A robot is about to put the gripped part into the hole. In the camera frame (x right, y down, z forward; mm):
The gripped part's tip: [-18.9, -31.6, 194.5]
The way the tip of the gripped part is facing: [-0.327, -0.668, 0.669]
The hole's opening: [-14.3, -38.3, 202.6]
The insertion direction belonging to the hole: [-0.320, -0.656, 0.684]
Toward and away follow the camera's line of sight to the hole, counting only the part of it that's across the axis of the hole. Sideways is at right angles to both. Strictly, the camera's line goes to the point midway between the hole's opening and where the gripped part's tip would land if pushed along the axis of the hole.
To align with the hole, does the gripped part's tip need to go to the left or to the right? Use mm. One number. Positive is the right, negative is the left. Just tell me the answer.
7
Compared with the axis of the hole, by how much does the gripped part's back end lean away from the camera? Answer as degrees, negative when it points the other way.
1
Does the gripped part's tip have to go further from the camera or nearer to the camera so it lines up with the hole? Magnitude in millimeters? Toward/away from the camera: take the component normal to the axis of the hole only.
Further, 3 mm
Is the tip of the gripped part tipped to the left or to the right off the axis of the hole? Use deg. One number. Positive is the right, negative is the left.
0
